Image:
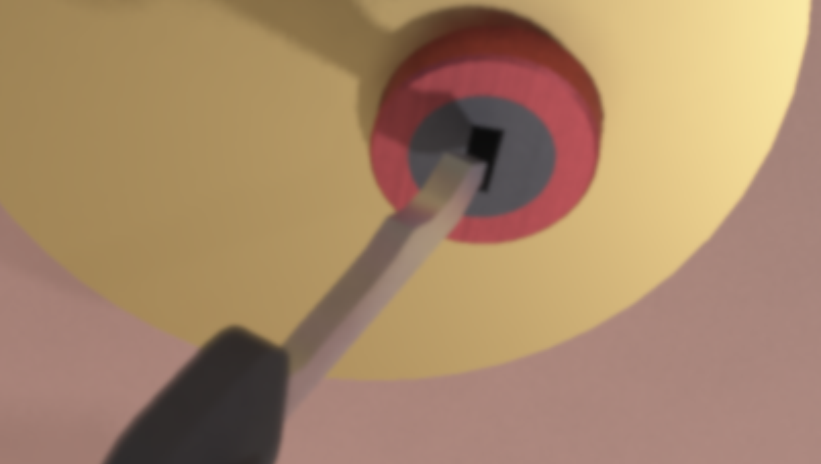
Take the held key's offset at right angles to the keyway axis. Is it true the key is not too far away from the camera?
Yes

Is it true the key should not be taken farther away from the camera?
No

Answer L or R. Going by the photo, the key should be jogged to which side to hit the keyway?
R

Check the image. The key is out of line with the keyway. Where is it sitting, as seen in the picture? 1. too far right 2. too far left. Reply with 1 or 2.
2

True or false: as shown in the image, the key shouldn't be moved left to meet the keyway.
True

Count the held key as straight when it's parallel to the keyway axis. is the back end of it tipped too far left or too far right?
left

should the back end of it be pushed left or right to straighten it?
right

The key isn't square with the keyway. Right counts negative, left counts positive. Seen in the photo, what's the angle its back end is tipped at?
21°
